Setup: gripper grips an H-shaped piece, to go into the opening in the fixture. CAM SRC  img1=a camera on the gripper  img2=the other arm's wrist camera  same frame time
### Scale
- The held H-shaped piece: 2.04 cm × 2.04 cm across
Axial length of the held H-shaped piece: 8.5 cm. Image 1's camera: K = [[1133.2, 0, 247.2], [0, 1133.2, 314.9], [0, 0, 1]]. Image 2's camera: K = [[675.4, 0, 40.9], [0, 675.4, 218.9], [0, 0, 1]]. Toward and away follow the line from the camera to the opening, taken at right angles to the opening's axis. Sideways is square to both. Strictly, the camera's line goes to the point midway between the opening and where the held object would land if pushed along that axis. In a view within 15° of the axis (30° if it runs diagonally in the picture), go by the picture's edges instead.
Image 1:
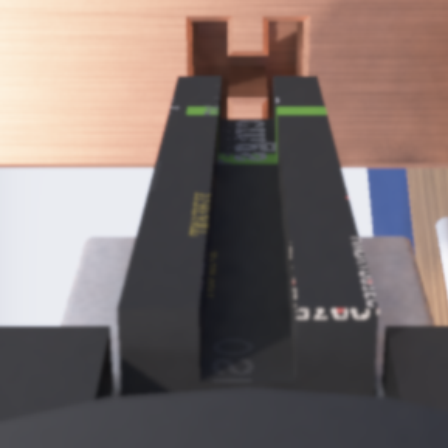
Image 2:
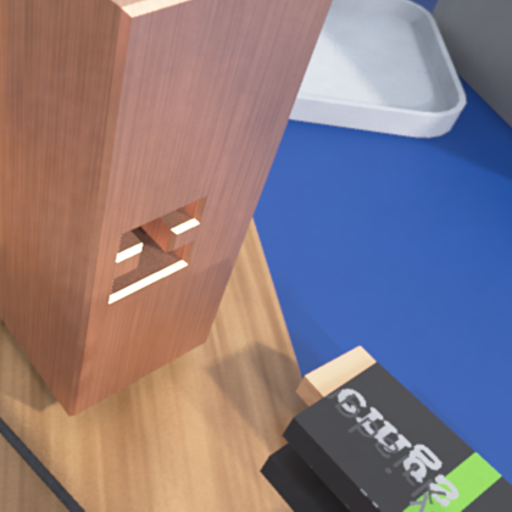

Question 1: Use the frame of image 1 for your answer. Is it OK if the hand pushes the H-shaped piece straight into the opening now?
Yes. It's lined up and straight, so push it straight in.
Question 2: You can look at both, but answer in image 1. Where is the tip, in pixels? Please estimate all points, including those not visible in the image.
[247, 143]
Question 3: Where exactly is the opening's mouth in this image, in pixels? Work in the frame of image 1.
[247, 78]
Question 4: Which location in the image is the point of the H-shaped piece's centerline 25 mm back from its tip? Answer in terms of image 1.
[247, 195]
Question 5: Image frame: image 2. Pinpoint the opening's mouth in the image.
[157, 250]
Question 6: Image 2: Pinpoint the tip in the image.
[316, 417]
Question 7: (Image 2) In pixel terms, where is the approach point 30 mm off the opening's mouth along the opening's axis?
[254, 353]
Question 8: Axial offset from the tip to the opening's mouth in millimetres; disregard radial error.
45.5 mm
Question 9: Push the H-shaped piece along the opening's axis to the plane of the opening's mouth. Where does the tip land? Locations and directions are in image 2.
[157, 250]
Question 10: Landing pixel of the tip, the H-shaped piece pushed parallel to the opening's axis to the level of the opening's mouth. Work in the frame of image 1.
[247, 78]
